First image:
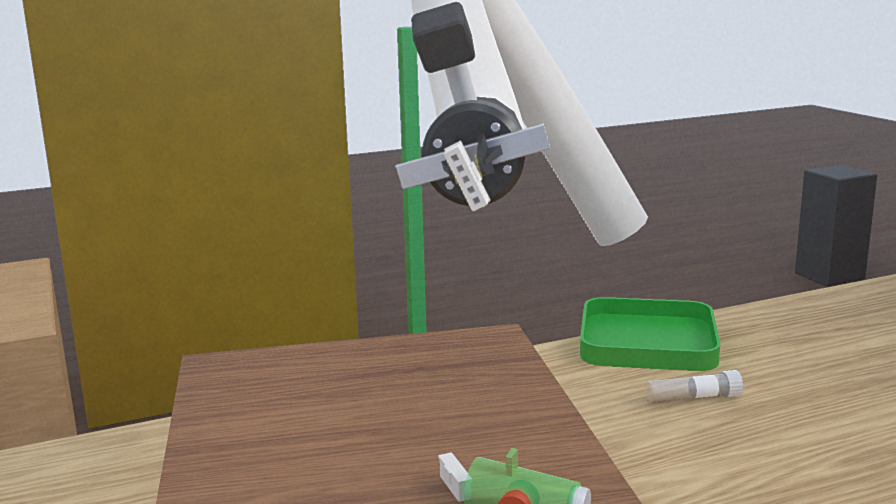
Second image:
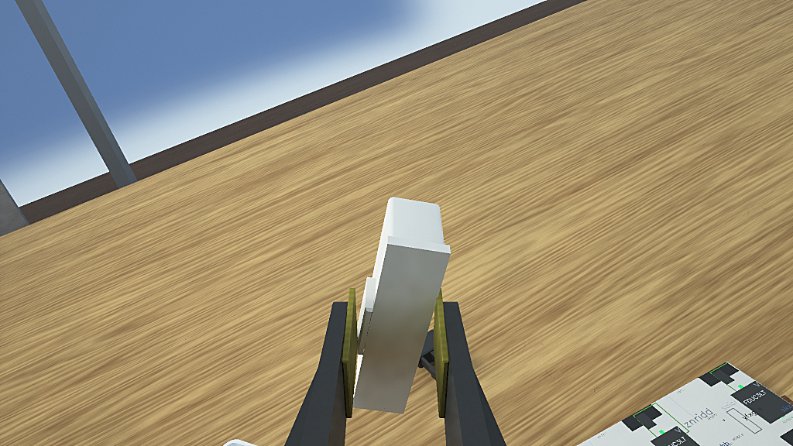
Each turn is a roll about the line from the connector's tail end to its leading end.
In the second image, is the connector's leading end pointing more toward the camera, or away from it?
Away
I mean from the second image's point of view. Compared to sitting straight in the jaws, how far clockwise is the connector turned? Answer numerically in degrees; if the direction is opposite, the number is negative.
11
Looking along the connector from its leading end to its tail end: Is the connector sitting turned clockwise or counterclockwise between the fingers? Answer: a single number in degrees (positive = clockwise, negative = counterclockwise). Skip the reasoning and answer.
-11
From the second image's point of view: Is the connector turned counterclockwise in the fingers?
No
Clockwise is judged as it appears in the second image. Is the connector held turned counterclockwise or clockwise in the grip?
Clockwise
